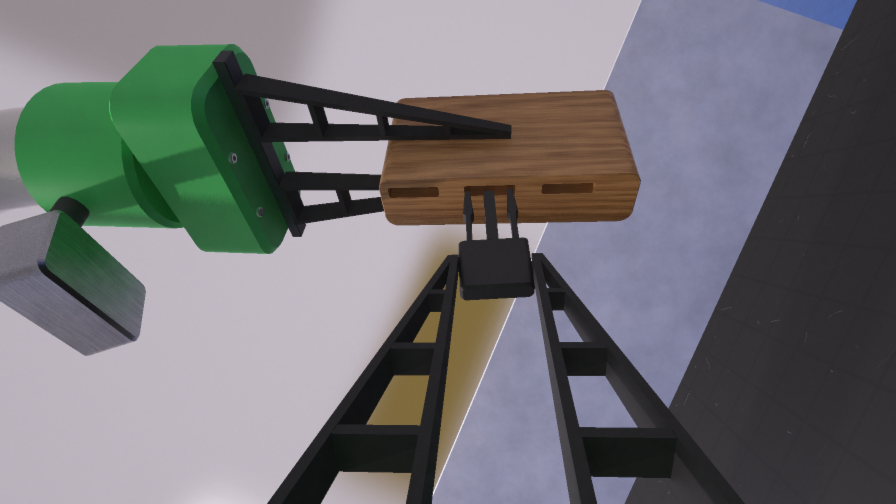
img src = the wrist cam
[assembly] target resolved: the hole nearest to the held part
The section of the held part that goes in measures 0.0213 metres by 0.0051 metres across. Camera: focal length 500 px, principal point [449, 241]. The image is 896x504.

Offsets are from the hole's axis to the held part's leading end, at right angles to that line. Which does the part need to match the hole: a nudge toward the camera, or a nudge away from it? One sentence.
It needs a nudge away from the camera.
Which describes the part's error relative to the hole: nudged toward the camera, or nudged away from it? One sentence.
It's nudged toward the camera.
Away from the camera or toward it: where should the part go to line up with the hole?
Away from it
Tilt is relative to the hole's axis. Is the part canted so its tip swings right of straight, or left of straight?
Left
